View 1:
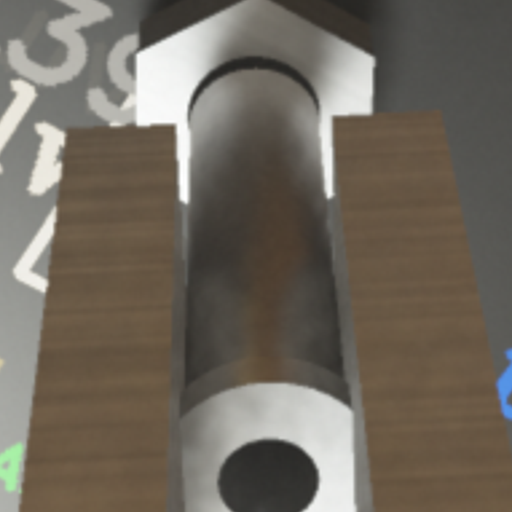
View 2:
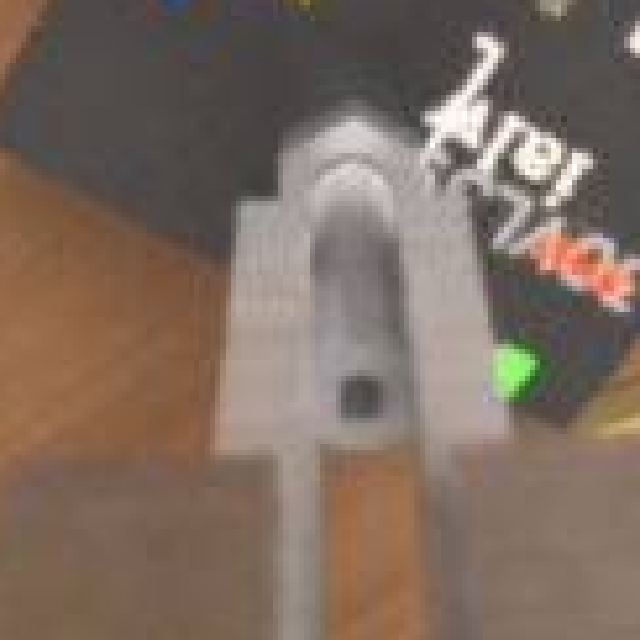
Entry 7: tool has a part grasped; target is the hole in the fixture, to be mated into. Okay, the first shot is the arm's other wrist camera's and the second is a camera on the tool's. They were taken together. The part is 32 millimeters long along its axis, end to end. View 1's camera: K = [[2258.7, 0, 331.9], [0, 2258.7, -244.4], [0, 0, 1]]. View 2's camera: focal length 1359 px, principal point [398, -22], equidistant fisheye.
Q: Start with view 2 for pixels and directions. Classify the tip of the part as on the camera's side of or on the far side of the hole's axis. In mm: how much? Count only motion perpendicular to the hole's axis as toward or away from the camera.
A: 0 mm
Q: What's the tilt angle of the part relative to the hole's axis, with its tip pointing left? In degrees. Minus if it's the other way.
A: -1
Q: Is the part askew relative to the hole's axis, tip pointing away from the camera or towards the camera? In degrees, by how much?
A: 0°
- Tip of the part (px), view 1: [254, 127]
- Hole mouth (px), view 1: [253, 116]
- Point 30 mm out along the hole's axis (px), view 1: [259, 431]
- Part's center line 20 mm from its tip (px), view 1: [262, 323]
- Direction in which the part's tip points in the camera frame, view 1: [-0.05, -0.32, 0.94]
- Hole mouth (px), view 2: [351, 191]
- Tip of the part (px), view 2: [351, 196]
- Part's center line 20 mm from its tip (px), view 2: [357, 309]
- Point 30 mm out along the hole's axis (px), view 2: [364, 370]
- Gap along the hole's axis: 1 mm
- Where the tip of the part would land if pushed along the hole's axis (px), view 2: [351, 190]
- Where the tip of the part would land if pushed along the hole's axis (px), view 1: [254, 117]
